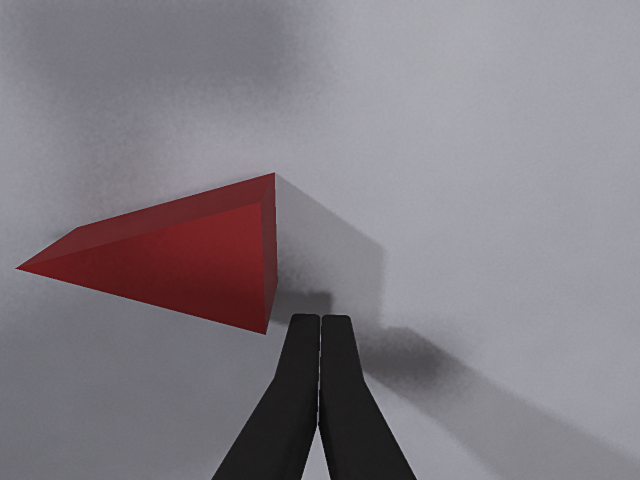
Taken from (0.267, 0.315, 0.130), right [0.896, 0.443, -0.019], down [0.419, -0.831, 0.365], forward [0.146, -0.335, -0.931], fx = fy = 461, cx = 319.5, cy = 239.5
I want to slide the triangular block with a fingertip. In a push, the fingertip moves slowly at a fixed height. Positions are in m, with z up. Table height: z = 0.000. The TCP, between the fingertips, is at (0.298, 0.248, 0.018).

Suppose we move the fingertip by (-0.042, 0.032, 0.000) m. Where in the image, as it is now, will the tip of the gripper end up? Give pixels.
(225, 173)

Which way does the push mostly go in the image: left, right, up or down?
up

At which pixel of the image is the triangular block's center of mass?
(196, 247)

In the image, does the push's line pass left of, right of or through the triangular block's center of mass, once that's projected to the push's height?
Right of it

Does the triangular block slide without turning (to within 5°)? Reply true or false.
false

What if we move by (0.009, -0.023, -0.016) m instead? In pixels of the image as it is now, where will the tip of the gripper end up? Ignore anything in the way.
(314, 373)

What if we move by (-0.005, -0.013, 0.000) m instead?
(285, 365)

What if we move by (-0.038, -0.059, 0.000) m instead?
(128, 434)
